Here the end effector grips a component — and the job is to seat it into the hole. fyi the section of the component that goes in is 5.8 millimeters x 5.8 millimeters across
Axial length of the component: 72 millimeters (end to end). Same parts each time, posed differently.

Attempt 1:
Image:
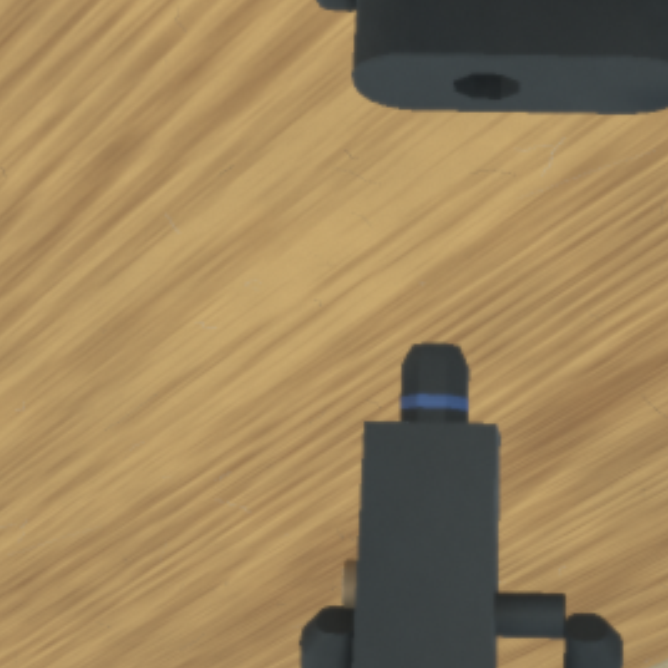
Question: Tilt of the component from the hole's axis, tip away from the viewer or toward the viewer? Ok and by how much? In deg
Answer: toward, 2 degrees

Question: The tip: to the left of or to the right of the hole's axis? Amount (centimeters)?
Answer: left, 0.39 cm

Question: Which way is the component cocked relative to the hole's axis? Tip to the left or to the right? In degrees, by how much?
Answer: 0 degrees

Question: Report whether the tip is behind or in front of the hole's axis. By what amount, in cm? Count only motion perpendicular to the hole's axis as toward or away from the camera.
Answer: in front, 0.08 cm

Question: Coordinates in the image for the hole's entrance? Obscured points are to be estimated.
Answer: [486, 86]

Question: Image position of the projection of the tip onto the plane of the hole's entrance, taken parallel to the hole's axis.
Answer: [446, 82]

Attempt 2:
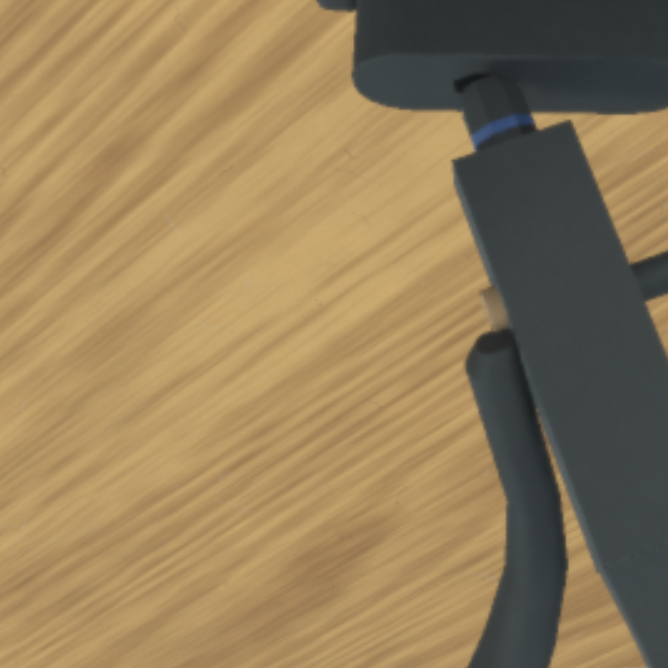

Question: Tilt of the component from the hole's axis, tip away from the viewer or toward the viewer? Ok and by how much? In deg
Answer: toward, 1 degree

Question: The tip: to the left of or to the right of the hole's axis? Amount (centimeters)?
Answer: left, 0.02 cm

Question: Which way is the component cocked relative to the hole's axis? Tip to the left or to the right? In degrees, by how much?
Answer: left, 21 degrees

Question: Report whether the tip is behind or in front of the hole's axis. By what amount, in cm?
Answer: in front, 0.43 cm

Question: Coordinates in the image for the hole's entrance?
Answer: [486, 86]

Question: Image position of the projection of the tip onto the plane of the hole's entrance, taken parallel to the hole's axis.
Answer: [485, 68]

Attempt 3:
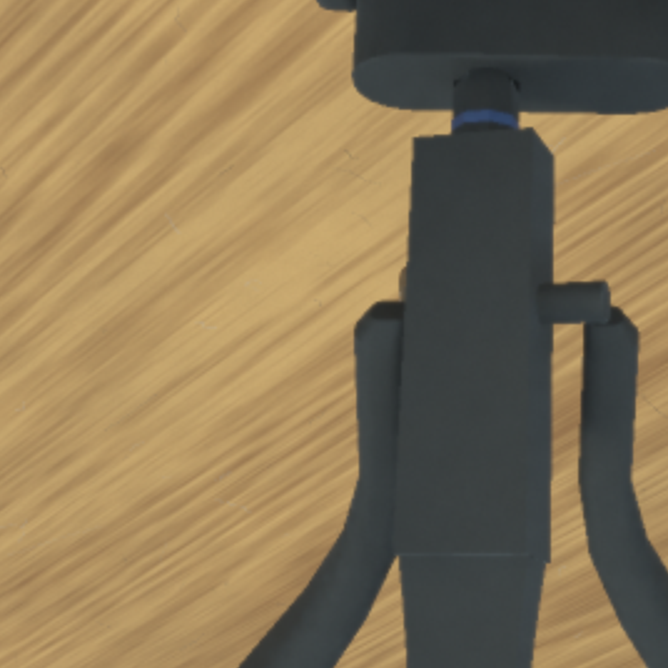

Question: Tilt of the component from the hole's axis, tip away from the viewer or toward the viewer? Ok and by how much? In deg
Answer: 0 degrees

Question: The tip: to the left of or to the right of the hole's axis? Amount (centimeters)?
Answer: 0.00 cm

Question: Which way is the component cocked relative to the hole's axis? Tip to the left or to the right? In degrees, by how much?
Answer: 0 degrees

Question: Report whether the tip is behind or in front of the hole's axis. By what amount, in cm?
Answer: in front, 0.29 cm

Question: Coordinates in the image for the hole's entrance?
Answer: [486, 86]

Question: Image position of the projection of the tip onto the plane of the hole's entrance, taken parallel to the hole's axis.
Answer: [486, 75]

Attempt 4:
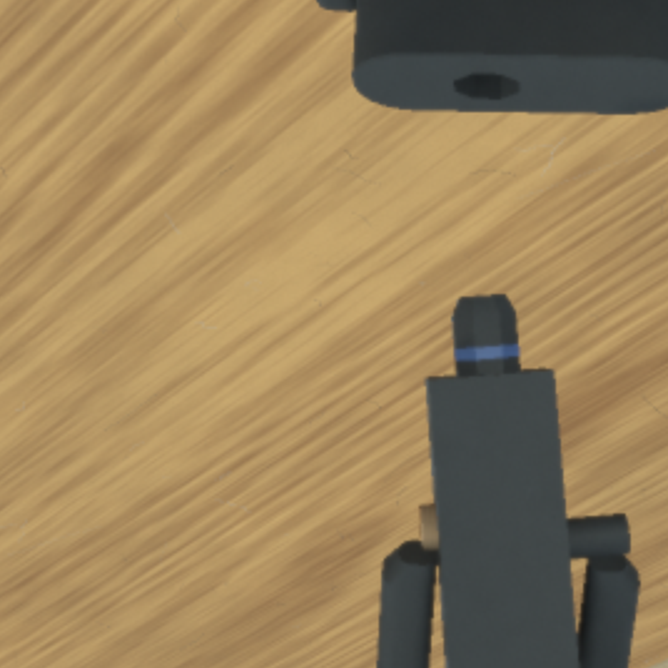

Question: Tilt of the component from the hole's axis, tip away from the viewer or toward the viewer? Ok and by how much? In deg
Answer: toward, 14 degrees

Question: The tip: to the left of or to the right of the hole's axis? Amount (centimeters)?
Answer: right, 0.01 cm

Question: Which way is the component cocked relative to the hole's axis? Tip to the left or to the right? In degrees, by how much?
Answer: left, 6 degrees

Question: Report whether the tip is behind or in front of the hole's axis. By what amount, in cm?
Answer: behind, 0.22 cm

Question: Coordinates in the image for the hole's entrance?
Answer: [486, 86]

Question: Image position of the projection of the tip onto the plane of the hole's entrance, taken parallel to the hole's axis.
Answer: [487, 95]

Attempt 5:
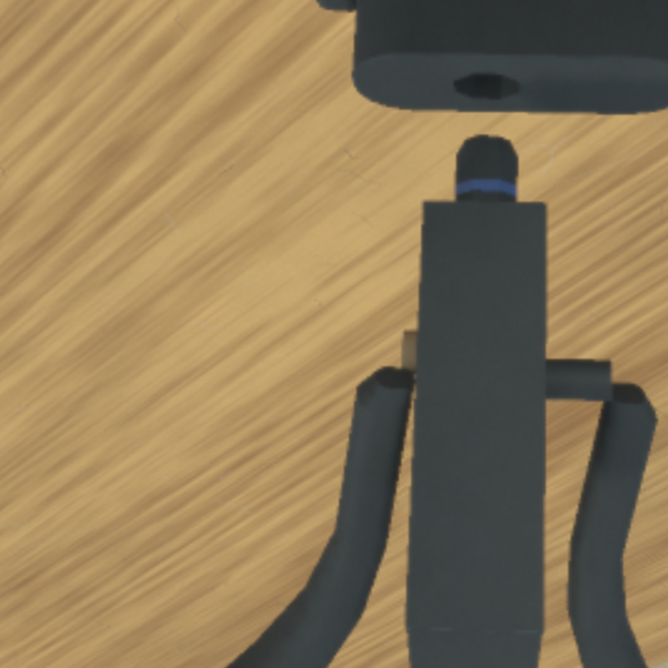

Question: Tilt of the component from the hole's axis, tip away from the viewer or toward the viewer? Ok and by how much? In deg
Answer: 0 degrees

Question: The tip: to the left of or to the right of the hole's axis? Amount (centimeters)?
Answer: right, 0.02 cm

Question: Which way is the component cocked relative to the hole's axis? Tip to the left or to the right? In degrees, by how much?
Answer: 0 degrees

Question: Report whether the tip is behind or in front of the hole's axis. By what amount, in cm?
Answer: 0.00 cm

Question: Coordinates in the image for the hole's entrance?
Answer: [486, 86]

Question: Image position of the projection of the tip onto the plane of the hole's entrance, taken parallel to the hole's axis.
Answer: [489, 86]

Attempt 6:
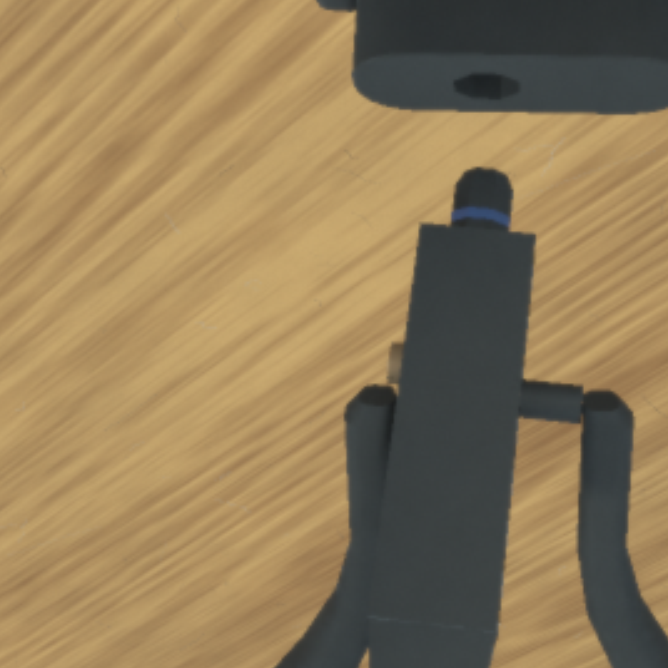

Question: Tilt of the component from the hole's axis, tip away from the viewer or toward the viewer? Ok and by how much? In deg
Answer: away, 3 degrees

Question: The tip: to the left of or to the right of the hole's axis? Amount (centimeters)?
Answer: right, 0.02 cm

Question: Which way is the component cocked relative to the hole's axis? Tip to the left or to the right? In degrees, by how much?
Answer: right, 5 degrees

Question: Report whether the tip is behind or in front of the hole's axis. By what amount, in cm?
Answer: behind, 1.07 cm

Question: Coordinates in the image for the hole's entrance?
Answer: [486, 86]

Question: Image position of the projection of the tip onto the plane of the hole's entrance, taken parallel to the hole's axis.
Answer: [487, 126]

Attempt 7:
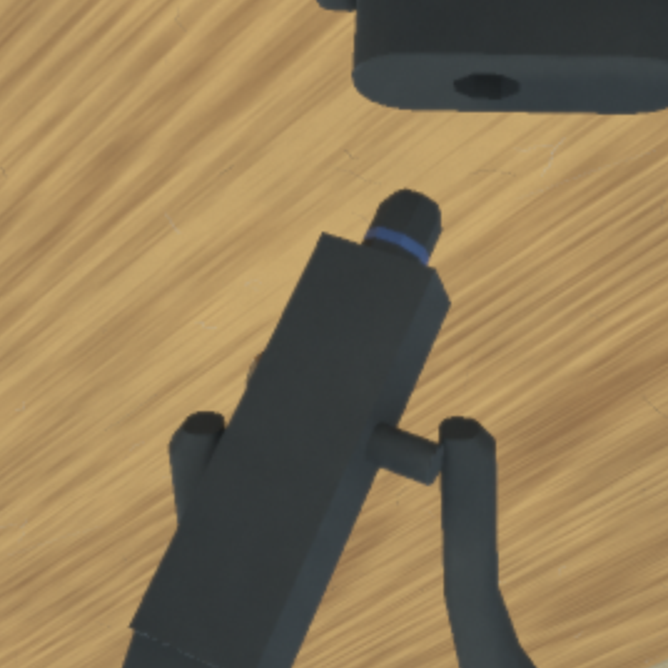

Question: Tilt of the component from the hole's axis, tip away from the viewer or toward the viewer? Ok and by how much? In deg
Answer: away, 4 degrees

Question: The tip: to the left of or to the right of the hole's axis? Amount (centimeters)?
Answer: left, 0.60 cm

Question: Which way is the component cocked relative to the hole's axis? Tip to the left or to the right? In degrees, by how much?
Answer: right, 21 degrees

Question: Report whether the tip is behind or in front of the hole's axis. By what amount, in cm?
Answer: in front, 0.03 cm

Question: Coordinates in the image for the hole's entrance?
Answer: [486, 86]

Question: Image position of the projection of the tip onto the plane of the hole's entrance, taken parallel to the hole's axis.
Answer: [423, 83]

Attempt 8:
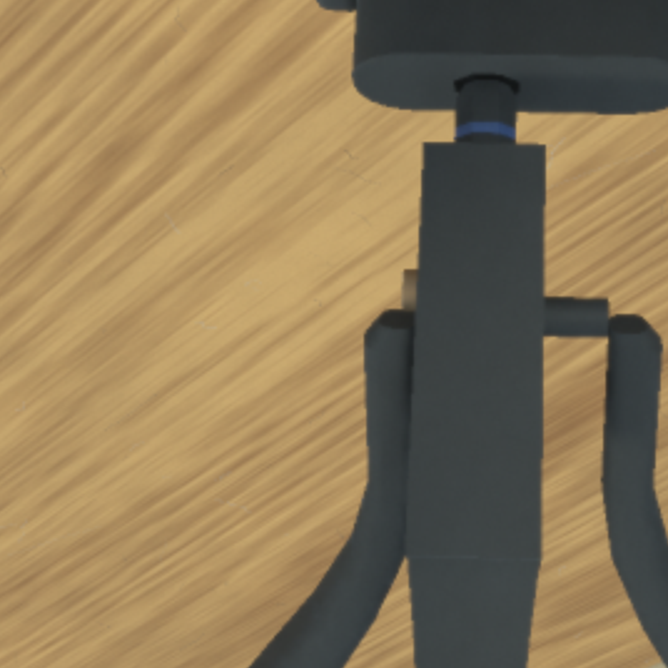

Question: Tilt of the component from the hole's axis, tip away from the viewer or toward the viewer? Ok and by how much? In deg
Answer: 0 degrees

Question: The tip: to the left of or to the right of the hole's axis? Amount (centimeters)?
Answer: 0.00 cm

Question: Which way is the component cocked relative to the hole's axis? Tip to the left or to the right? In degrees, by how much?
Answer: 0 degrees

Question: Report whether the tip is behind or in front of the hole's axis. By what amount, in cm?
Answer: 0.00 cm

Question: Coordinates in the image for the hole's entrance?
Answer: [486, 86]

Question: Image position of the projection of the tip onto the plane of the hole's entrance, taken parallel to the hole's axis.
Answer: [486, 86]
